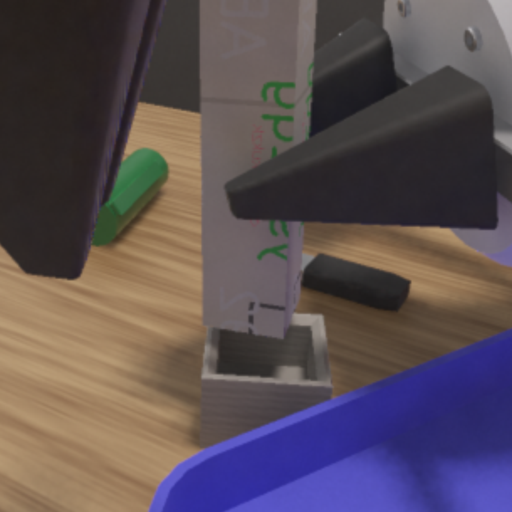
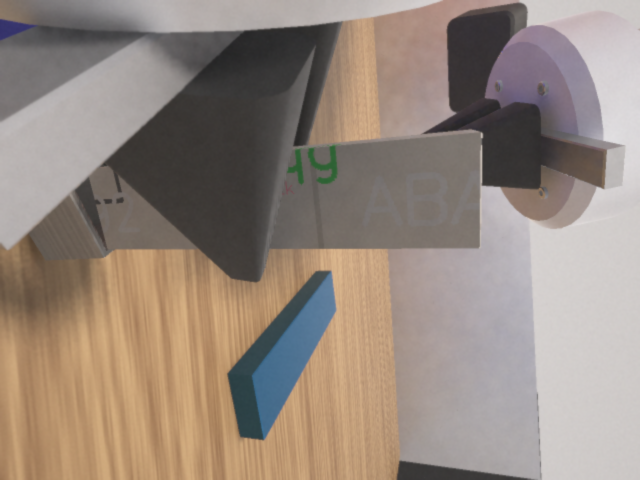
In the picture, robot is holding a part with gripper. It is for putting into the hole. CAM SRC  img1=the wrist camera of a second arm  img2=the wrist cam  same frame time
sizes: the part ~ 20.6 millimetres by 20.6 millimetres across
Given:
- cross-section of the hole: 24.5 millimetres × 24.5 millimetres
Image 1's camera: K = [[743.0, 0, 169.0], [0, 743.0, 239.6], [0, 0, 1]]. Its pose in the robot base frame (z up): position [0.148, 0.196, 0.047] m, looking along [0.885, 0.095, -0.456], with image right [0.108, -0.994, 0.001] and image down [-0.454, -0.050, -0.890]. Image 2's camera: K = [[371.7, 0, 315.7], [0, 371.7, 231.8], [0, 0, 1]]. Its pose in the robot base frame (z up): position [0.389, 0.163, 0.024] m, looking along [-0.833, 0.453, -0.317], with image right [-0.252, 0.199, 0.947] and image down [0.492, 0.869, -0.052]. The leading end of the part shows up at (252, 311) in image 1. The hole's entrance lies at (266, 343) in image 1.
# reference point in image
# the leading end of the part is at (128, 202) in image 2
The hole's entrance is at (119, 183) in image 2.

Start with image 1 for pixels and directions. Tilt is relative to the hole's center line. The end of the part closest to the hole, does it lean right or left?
It leans right.
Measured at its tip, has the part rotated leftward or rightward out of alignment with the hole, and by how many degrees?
Rightward, 2°
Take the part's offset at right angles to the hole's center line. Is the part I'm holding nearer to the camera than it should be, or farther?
It's farther than it should be.
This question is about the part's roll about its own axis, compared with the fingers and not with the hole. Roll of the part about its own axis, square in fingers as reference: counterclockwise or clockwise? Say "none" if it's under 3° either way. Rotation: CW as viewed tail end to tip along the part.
Clockwise
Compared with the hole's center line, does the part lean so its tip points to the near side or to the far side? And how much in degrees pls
1° to the near side
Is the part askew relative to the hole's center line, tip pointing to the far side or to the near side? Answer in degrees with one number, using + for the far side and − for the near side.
-1
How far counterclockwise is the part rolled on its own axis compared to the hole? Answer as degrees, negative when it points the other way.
-14
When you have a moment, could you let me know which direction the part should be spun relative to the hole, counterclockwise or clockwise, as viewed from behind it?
Counterclockwise
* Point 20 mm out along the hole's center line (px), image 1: (271, 275)
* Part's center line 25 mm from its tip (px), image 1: (254, 224)
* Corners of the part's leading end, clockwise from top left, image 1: (225, 287), (299, 298), (283, 339), (202, 326)
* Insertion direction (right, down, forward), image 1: [0.00, 0.89, 0.46]
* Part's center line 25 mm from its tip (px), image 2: (205, 198)
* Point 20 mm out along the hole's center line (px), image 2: (176, 176)
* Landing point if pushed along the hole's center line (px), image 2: (111, 203)
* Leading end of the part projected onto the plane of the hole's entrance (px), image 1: (251, 330)
